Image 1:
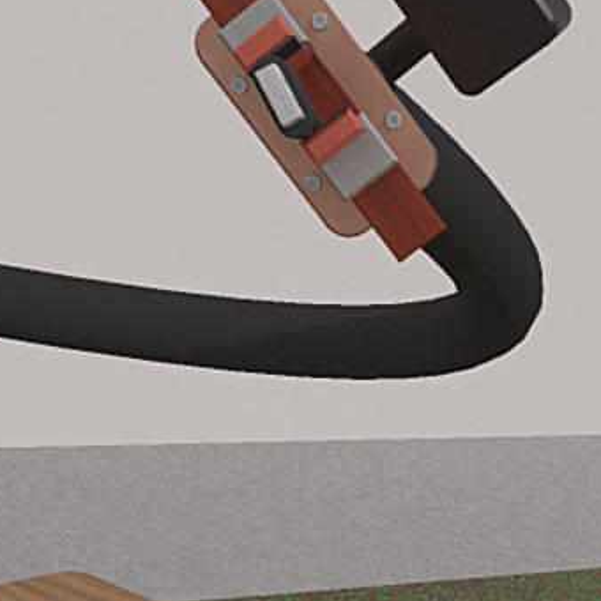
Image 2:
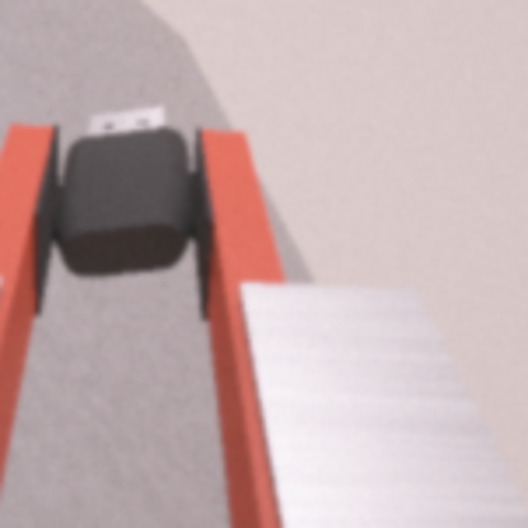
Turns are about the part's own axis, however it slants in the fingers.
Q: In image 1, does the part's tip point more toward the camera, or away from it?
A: Toward
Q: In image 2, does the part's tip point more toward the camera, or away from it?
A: Away
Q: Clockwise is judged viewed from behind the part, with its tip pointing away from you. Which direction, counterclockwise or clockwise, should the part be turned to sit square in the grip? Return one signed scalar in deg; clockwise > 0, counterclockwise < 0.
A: 10
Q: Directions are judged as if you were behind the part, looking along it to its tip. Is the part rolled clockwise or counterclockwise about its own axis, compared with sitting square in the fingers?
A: Counterclockwise
